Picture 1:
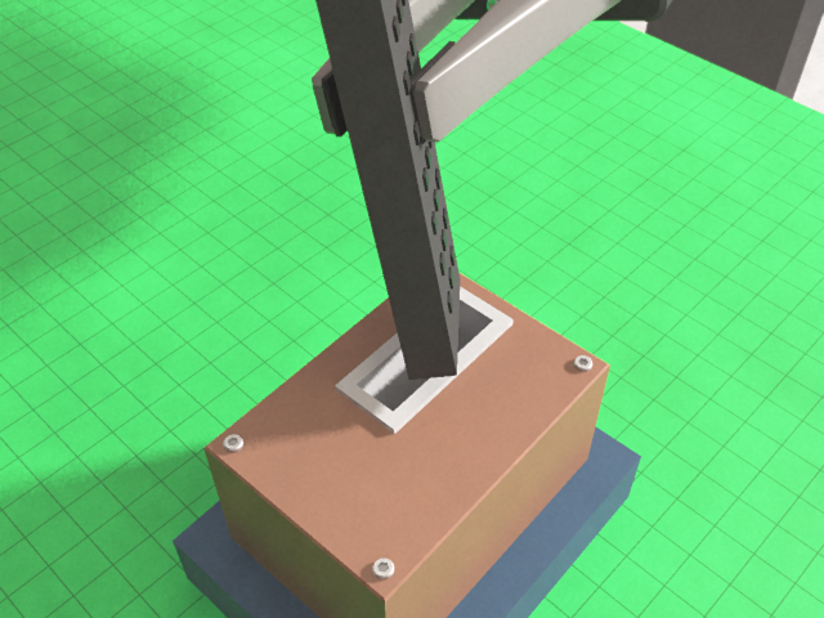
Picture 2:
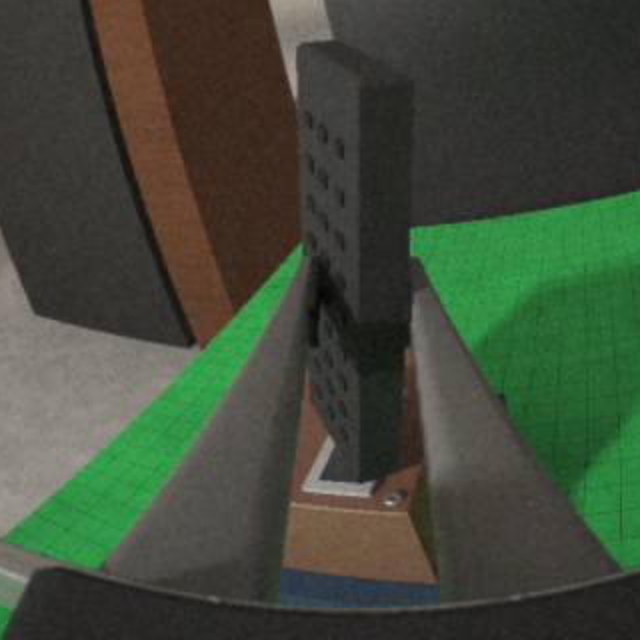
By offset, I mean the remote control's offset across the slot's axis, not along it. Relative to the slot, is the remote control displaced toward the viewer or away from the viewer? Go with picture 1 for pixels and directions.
Away from the viewer
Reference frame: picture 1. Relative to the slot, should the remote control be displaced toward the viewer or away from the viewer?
Toward the viewer
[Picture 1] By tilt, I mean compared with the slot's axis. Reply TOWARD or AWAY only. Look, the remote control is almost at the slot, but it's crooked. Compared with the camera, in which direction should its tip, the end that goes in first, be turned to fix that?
AWAY
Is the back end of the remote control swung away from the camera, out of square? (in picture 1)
Yes
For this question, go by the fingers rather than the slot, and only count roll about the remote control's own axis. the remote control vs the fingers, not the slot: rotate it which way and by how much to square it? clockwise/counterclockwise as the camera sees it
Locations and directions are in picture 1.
clockwise, 23.5°
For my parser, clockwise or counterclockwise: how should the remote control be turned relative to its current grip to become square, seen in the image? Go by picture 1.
clockwise
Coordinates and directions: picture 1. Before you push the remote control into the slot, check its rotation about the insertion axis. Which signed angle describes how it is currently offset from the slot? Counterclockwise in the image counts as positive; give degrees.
+39.0°
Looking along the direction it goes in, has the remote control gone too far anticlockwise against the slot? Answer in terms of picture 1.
Yes
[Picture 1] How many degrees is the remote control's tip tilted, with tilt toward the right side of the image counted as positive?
10.3°
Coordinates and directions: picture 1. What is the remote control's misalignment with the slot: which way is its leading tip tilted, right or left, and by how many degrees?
Right, 10.3 degrees
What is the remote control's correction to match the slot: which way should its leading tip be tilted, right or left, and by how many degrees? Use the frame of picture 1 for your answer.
Left, 10.3 degrees
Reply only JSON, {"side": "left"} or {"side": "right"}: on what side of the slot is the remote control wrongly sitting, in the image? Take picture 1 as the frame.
{"side": "right"}
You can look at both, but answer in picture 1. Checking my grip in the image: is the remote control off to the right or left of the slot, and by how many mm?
Right, 2.7 mm
